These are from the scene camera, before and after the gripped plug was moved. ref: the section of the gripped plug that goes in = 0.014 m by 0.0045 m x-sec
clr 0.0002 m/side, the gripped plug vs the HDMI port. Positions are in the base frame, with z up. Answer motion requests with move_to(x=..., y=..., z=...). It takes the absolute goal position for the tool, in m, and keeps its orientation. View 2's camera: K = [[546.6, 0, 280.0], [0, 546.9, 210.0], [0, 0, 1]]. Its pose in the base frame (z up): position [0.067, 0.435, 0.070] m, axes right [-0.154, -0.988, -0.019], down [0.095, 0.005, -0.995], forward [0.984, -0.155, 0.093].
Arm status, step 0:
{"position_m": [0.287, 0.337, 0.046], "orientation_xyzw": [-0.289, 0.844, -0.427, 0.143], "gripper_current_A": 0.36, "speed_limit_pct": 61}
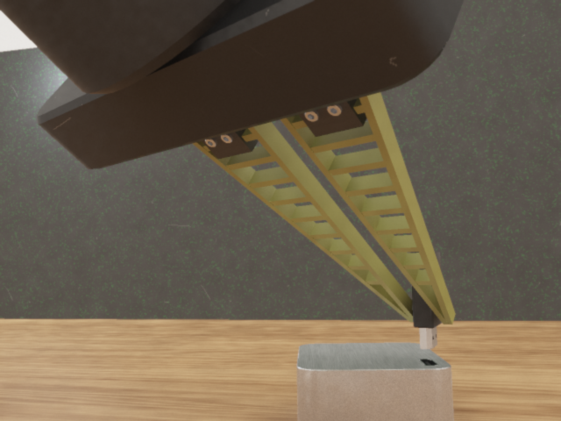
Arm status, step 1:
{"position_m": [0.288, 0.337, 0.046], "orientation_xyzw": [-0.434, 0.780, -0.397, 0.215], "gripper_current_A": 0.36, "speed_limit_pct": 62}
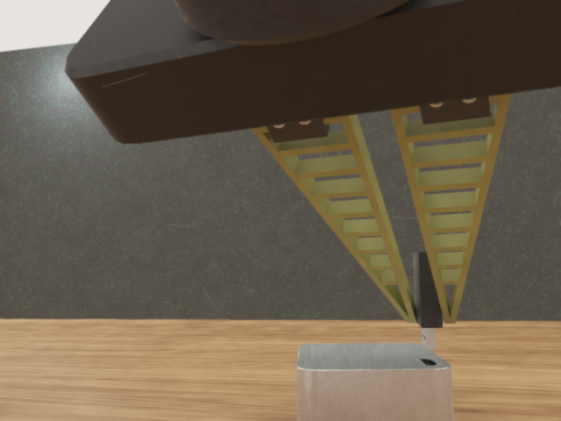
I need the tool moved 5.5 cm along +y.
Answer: move_to(x=0.288, y=0.392, z=0.046)

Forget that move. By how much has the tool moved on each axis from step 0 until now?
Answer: [0.001, 0.000, 0.000]
